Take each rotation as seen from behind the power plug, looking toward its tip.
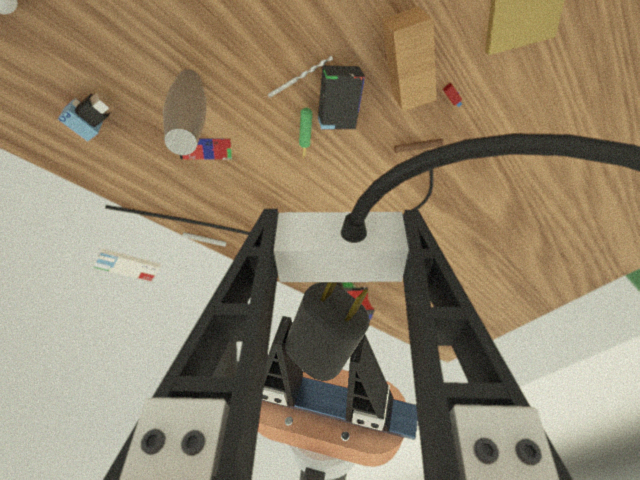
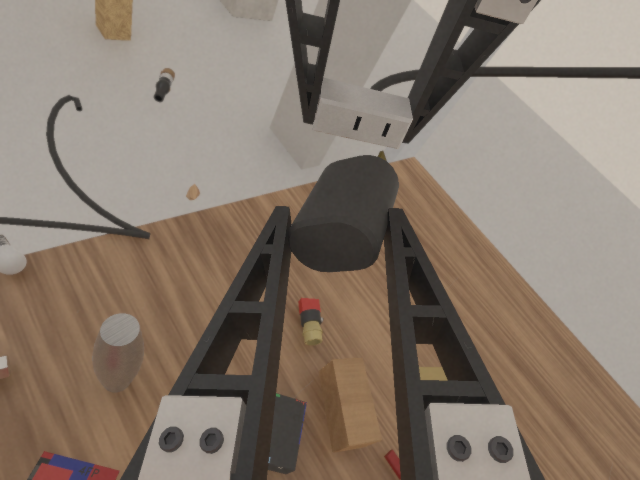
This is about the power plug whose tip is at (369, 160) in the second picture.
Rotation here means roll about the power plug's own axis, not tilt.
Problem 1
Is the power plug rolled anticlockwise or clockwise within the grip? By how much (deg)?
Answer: Anticlockwise, 23°
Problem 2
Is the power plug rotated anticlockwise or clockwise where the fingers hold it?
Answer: Anticlockwise
